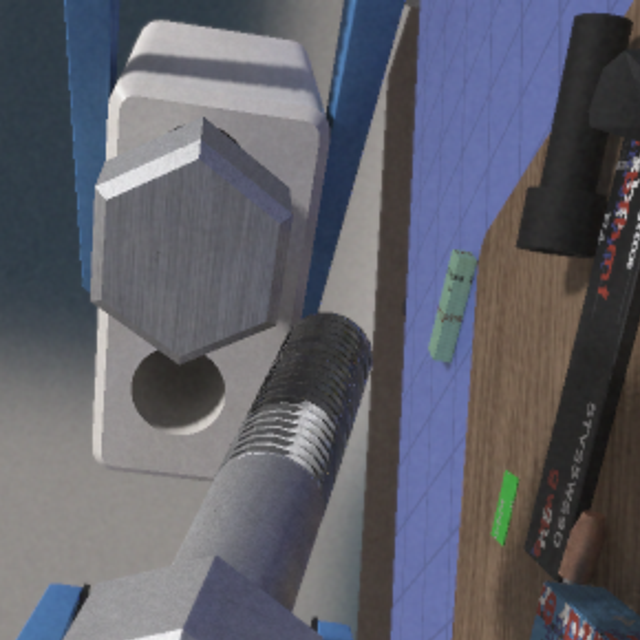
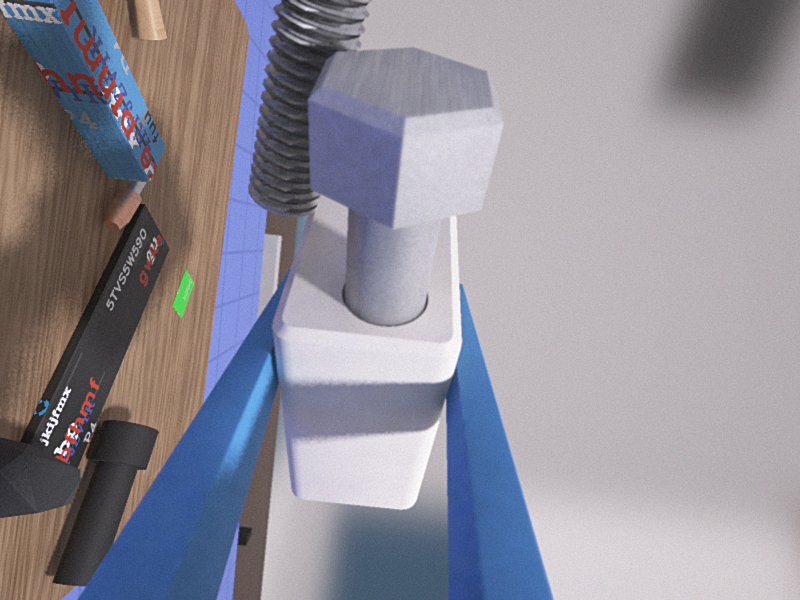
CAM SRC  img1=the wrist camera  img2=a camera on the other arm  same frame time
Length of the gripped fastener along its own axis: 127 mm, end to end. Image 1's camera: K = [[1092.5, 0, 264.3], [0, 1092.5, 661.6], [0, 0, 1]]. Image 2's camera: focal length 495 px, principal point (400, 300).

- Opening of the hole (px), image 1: (178, 391)
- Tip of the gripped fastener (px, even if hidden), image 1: (327, 355)
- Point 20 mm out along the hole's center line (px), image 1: (174, 431)
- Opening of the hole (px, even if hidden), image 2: (396, 194)
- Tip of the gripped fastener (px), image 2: (284, 197)
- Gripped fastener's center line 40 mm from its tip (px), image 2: (314, 49)
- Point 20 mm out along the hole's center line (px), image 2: (404, 132)
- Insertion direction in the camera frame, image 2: [-0.10, 0.71, 0.70]
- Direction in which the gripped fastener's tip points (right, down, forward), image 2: [-0.32, 0.70, 0.64]
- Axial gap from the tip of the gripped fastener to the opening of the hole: 4 mm
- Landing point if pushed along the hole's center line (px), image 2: (285, 208)
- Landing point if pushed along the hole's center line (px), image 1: (326, 348)

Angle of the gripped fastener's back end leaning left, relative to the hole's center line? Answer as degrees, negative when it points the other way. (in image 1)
13

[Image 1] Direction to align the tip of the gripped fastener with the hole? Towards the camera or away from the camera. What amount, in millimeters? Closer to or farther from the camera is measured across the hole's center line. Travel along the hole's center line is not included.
Away, 9 mm

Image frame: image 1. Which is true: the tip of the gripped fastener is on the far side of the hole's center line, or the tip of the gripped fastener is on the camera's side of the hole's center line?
Camera's side
